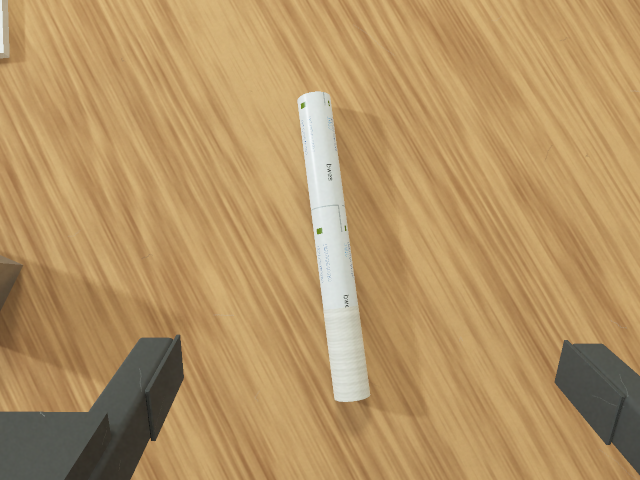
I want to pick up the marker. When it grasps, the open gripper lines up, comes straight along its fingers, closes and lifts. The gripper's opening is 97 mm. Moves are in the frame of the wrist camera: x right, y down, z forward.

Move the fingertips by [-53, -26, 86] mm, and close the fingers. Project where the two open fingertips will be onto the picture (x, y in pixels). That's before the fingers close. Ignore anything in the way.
[125, 248] and [339, 252]

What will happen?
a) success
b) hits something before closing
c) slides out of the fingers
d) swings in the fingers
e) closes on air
b
